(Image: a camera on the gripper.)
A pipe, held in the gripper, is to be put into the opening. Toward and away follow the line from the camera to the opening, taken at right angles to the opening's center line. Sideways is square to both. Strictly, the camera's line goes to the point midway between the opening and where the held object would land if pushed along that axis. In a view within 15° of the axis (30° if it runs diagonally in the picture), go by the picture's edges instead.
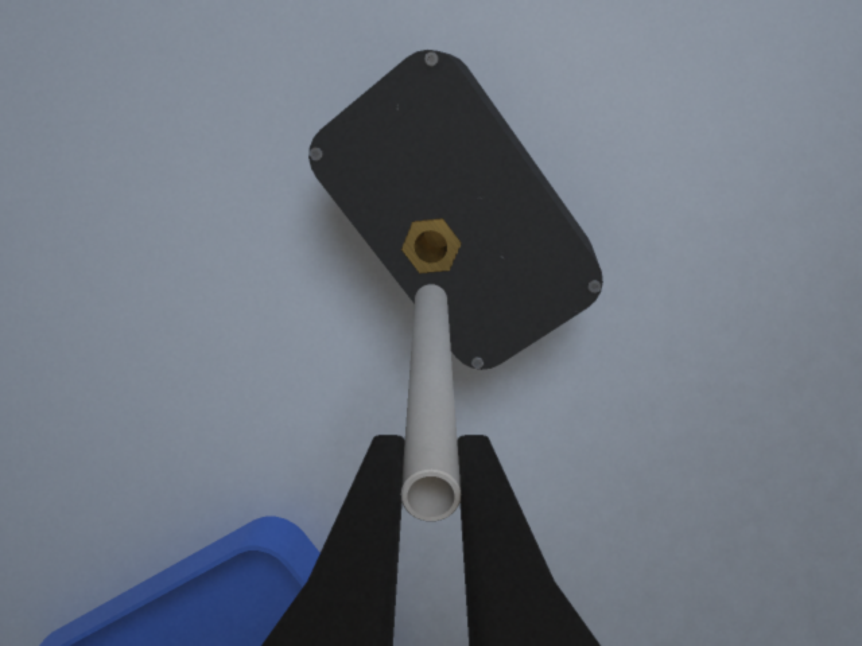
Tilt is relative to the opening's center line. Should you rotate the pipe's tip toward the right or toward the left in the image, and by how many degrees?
Toward the right, 7°
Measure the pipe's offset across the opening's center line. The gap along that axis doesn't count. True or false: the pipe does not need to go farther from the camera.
True
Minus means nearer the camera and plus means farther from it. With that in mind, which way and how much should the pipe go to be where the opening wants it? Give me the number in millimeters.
-8.3 mm
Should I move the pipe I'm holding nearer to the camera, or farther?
I should move it nearer.
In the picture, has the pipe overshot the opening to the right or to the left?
It has overshot to the right.
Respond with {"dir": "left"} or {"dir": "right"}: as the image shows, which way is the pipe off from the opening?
{"dir": "right"}
